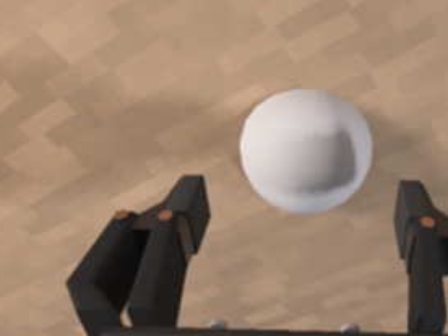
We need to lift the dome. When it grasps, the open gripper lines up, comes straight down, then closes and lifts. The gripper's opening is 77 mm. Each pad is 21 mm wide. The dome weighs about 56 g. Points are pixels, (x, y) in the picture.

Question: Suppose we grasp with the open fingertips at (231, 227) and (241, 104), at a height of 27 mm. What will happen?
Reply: A finger catches its edge, and pushes it aside.
